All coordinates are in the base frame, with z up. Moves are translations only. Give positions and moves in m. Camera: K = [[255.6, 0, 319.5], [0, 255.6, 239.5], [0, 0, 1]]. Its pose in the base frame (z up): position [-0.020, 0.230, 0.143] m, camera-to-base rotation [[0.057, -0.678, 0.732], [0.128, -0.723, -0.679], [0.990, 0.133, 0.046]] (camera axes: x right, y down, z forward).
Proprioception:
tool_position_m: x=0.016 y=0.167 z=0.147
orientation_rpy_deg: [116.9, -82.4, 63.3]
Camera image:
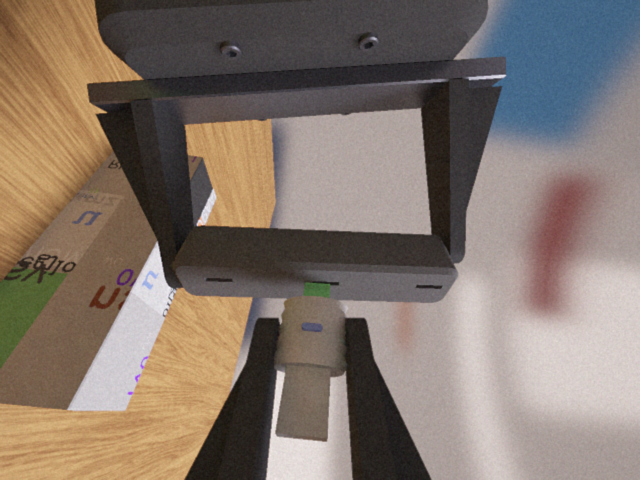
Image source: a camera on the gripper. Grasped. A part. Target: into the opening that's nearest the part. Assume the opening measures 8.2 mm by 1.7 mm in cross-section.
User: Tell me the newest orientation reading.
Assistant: [116.9, -82.4, 63.3]

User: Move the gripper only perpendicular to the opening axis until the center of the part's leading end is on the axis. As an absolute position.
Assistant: x=0.016 y=0.167 z=0.149
